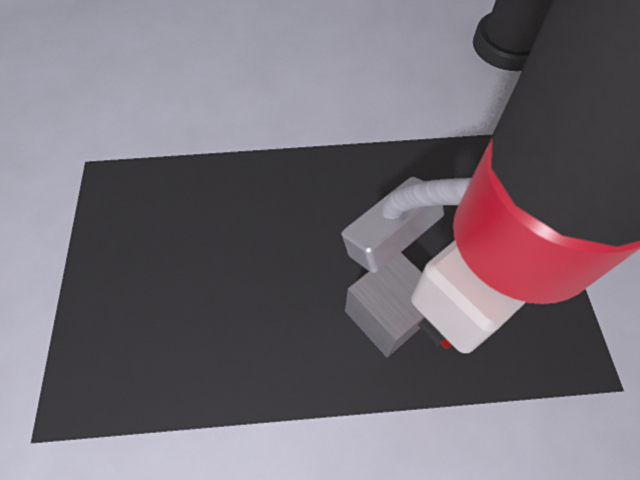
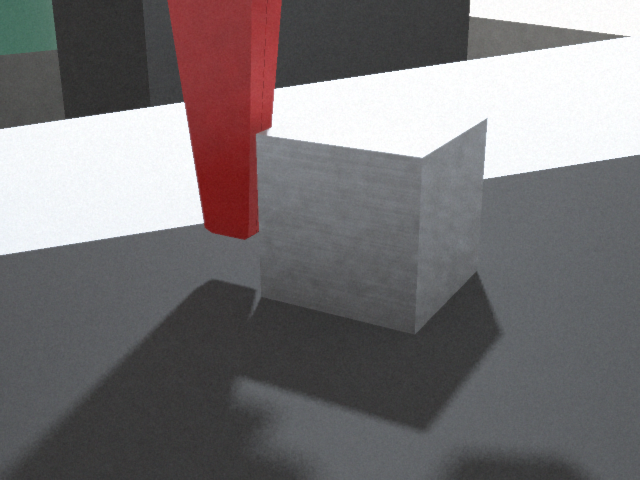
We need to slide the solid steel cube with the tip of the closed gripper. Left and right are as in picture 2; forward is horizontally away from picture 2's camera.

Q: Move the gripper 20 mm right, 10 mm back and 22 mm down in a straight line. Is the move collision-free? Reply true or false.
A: false
